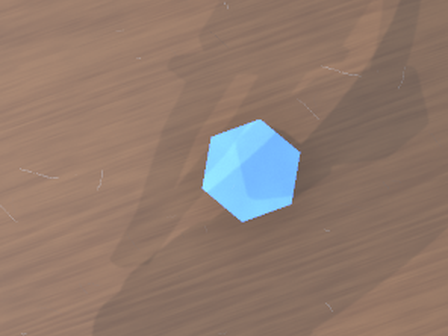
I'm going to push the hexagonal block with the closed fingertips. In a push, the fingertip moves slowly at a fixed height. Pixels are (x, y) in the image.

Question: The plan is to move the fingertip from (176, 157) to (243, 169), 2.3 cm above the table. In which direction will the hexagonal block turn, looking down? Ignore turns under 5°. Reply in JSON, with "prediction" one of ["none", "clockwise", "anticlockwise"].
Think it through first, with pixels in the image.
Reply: In the image, it goes mostly right.
The center of mass is at (250, 170).
The push's line passes through the center of mass.
Pushing right, through the center of mass, slides it with almost no turn.
Answer: {"prediction": "none"}
